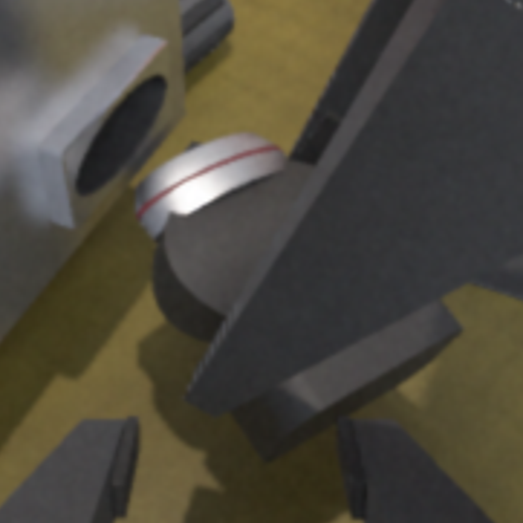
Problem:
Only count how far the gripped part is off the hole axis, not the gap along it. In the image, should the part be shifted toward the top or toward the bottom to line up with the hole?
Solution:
Toward the top

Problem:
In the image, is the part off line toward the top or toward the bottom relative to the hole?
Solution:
Toward the bottom

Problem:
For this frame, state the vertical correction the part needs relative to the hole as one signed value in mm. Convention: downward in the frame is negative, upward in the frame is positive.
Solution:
+1.3 mm

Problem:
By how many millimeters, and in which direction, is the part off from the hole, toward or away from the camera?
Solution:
7.4 mm away from the camera

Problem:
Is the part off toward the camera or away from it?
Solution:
away

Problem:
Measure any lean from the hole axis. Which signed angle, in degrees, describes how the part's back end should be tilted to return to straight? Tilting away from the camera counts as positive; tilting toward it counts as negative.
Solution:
+7°

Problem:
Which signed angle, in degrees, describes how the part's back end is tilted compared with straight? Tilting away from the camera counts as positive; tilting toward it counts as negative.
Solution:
-7°

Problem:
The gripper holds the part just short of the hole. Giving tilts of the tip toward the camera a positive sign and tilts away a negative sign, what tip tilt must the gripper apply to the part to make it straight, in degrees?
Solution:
+7°

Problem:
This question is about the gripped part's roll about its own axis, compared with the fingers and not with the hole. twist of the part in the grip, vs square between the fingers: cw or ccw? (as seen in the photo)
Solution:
ccw

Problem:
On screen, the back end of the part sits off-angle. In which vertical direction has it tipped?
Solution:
Down

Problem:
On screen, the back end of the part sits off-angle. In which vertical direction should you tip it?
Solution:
Up
